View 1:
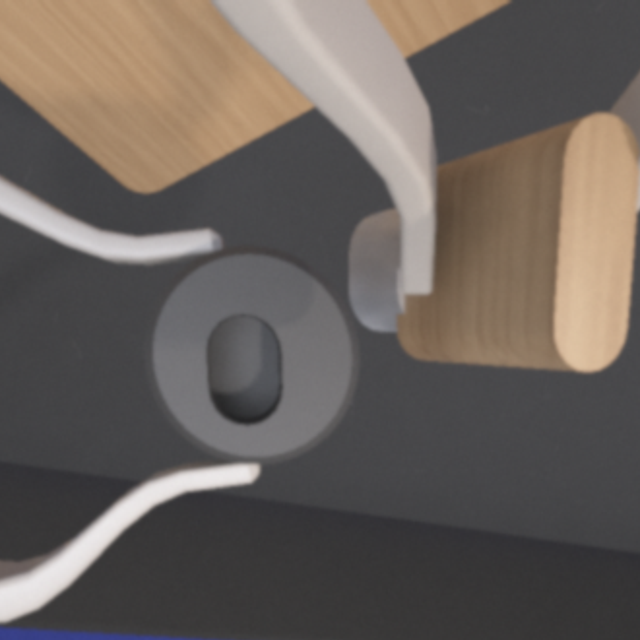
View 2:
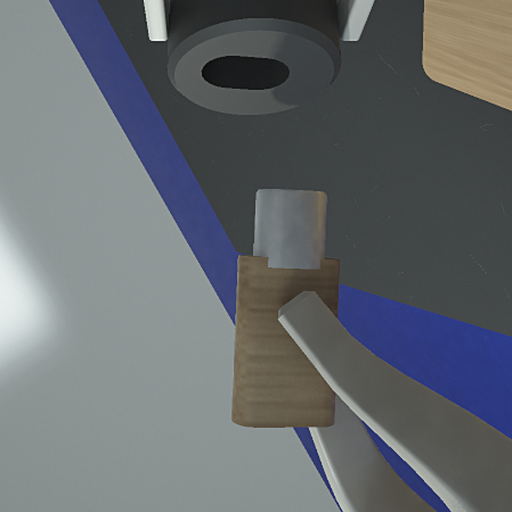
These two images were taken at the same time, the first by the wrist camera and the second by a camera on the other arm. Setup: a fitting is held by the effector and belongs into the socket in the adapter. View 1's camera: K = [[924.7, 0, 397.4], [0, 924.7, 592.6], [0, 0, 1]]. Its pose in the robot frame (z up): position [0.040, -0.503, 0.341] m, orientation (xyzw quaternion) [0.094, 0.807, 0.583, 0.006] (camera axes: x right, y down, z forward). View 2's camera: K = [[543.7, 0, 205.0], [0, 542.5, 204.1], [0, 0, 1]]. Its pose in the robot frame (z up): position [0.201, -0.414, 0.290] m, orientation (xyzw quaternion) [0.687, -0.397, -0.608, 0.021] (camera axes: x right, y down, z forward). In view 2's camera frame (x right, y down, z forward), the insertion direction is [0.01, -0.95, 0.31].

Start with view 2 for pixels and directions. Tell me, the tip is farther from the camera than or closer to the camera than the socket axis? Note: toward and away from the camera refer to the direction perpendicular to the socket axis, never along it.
Farther

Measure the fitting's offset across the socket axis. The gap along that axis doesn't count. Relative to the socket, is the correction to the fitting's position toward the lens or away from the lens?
Toward the lens

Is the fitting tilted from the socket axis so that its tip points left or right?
Right

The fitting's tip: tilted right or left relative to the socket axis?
Right

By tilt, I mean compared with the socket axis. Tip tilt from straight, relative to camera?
14.8° toward the camera.

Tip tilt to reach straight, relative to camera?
14.8° away from the camera.

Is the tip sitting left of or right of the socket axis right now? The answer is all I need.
Right

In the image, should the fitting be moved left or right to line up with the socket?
Left

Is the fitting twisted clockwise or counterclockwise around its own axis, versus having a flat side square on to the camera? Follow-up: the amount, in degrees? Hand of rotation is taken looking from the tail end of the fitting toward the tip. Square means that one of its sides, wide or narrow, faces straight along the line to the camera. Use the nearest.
16.3° clockwise
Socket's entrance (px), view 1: (245, 370)
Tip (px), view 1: (381, 273)
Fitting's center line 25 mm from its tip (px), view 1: (438, 266)
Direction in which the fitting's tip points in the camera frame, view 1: [-0.42, -0.25, 0.87]
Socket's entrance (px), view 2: (245, 73)
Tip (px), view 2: (291, 191)
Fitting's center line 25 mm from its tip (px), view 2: (288, 271)
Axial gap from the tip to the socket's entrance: 23.9 mm
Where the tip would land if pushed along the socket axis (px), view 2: (288, 122)
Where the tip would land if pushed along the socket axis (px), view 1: (366, 280)

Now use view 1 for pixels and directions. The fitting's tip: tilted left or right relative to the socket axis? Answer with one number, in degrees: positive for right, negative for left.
-15.3

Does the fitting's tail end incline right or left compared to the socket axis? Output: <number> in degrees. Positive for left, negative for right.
-15.3
